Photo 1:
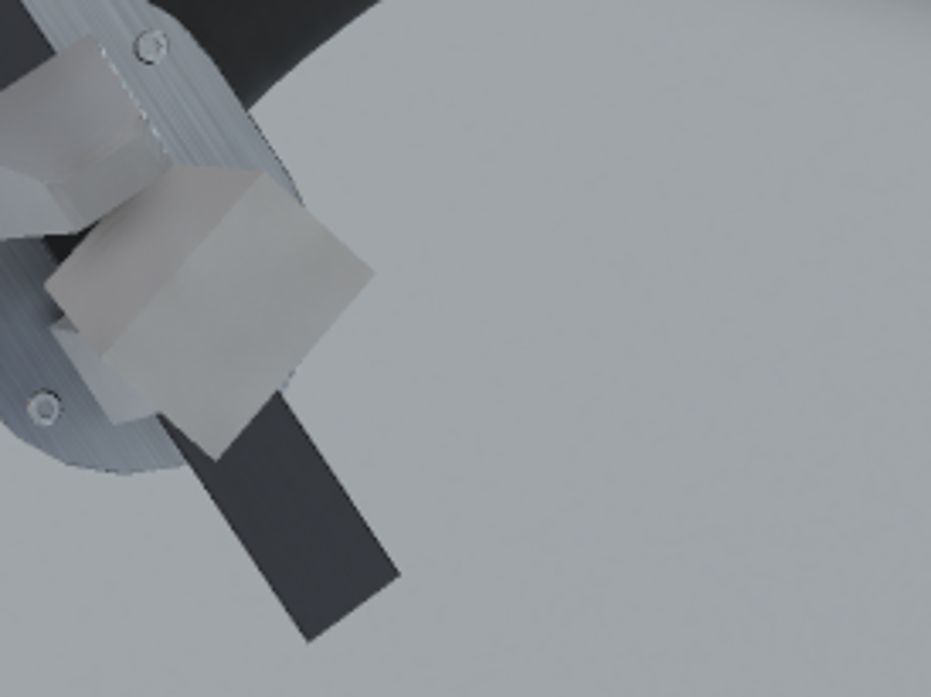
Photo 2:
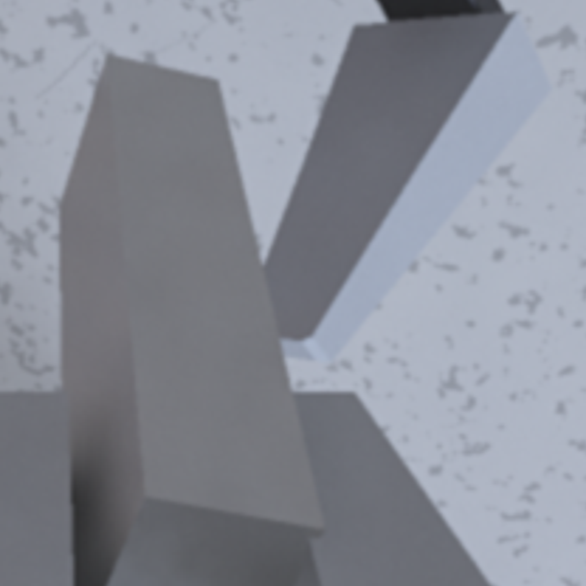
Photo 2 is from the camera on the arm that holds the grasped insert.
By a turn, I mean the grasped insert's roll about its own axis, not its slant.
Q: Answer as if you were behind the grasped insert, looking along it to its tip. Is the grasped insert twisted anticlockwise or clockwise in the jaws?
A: clockwise
